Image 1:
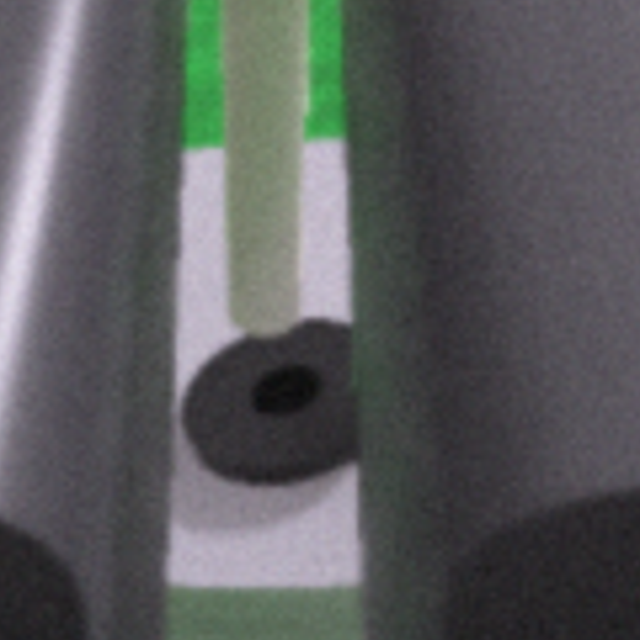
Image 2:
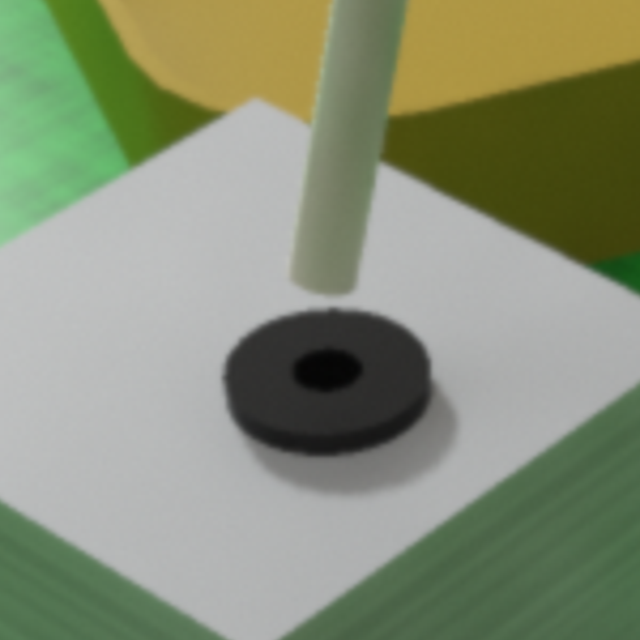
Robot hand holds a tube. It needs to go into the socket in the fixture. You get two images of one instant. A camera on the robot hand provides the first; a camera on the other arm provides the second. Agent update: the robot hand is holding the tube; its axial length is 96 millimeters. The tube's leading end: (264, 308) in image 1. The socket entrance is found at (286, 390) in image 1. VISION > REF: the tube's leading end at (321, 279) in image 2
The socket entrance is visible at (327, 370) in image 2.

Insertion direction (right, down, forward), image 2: [-0.03, 0.68, 0.73]
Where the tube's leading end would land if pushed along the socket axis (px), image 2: (331, 366)
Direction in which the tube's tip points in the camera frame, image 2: [-0.25, 0.78, 0.57]

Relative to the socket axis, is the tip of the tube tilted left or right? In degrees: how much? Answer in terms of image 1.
Left, 13 degrees
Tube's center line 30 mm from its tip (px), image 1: (264, 45)
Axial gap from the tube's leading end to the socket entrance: 9.8 mm
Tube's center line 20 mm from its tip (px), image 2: (357, 75)
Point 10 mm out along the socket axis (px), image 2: (317, 281)
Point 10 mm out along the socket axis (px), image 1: (255, 308)

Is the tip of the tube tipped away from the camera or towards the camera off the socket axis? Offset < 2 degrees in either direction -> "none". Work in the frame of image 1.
Away

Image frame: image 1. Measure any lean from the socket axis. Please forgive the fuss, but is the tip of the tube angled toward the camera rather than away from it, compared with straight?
No
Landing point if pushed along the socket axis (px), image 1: (293, 388)
